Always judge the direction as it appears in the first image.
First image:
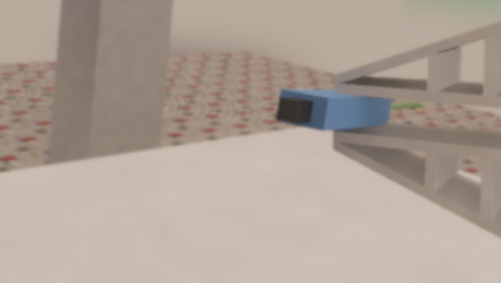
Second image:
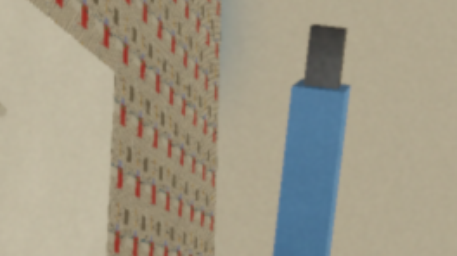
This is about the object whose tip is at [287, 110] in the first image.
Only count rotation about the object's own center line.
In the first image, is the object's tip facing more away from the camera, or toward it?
Toward
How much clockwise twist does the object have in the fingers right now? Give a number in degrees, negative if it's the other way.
+6
